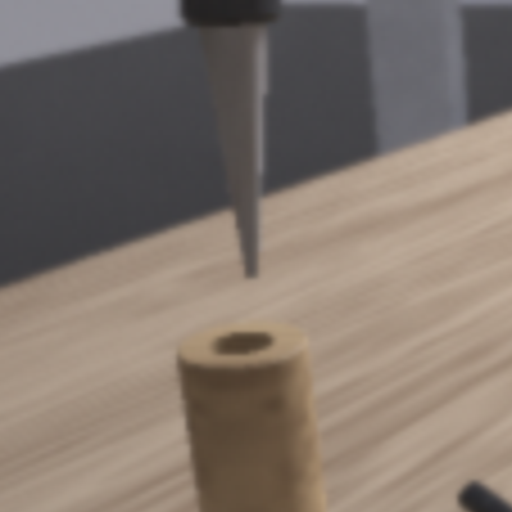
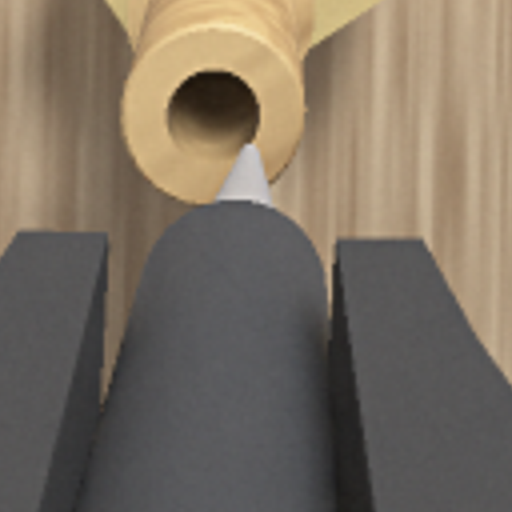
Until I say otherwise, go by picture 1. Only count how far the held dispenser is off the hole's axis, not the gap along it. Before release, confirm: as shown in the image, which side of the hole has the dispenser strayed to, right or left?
Right

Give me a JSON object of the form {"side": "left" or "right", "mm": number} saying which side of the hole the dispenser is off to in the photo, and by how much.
{"side": "right", "mm": 2.2}

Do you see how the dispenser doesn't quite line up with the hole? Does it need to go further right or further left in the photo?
It needs to go further left.

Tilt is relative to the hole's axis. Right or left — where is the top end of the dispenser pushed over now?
It is pushed over to the right.

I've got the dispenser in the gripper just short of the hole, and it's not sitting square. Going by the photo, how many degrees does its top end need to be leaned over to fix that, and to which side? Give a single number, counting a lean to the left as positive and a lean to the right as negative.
2.7°

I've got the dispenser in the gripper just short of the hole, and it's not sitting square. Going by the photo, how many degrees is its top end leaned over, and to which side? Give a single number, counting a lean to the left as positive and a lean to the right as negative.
-2.7°

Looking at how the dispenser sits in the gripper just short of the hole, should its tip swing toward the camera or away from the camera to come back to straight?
Its tip should swing 4.8° away from the camera.

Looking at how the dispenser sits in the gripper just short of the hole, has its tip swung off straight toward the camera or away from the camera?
Its tip has swung 4.8° toward the camera.

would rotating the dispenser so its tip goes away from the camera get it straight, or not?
yes

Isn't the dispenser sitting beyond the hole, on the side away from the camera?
No
